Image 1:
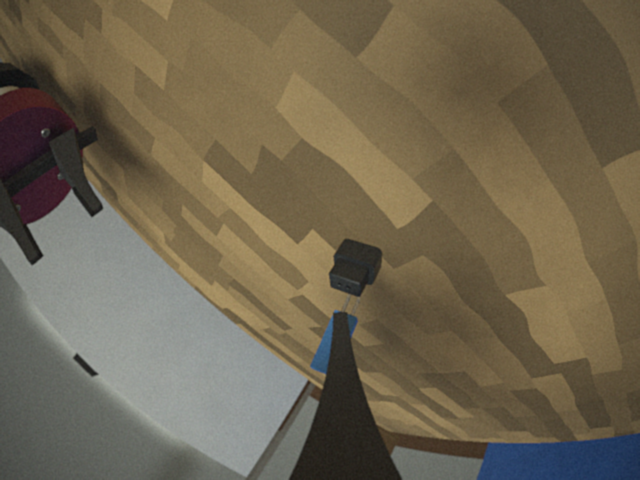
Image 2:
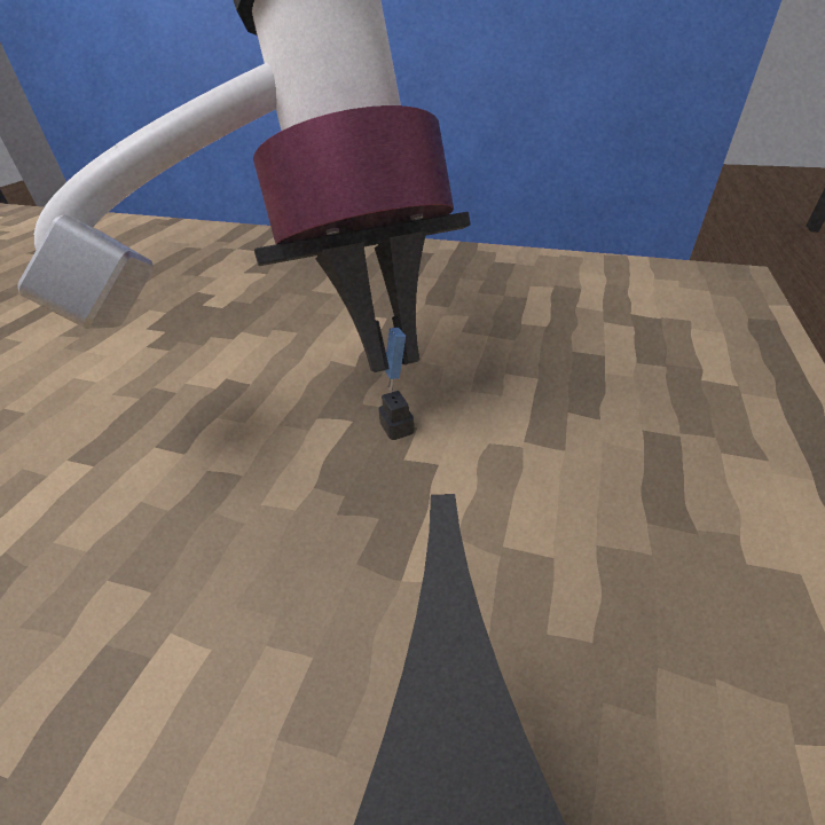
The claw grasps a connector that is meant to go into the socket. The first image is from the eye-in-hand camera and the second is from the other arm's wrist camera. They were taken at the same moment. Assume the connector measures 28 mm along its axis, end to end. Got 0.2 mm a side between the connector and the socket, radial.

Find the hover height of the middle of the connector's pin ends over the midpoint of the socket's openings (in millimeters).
2.8
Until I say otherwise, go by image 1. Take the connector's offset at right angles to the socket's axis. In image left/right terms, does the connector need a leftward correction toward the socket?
Yes
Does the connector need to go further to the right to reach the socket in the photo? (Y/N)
N
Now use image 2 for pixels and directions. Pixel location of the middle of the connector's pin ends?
(389, 388)
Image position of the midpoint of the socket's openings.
(394, 399)
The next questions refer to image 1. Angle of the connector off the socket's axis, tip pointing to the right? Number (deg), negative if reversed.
-6
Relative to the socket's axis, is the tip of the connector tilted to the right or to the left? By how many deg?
6 degrees left
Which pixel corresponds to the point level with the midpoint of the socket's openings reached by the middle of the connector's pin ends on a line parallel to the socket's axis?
(357, 290)
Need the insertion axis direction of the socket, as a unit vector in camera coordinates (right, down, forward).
[0.47, -0.66, 0.59]
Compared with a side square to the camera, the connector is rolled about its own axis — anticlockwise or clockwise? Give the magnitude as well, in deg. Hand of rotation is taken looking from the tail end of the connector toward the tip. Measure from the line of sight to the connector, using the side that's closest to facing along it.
Unclear from this view: somewhere between 2 degrees clockwise and 31 degrees anticlockwise. A closer look or another angle would help.
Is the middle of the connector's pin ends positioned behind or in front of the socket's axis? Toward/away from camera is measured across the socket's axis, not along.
in front
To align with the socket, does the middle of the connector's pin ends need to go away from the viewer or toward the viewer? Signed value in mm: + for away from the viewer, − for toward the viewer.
1.8
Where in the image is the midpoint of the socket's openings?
(344, 286)
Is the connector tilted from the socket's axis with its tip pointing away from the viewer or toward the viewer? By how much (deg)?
11 degrees toward
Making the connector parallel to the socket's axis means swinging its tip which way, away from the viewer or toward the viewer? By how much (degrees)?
11 degrees away
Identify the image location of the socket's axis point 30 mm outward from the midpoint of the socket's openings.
(302, 356)
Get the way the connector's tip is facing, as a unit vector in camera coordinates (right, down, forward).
[0.39, -0.80, 0.44]
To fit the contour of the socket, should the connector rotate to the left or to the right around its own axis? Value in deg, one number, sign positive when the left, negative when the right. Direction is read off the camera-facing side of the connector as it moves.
2
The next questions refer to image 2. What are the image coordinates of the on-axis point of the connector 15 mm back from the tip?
(393, 359)
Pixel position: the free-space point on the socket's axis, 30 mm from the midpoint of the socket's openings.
(390, 342)
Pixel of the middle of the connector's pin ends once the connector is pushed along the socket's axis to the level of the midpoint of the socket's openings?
(390, 393)
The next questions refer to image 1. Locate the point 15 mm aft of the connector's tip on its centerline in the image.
(337, 335)
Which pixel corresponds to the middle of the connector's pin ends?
(354, 296)
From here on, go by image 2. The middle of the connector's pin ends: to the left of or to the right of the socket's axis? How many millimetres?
1.9 mm left
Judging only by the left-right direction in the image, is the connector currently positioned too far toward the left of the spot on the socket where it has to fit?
Yes
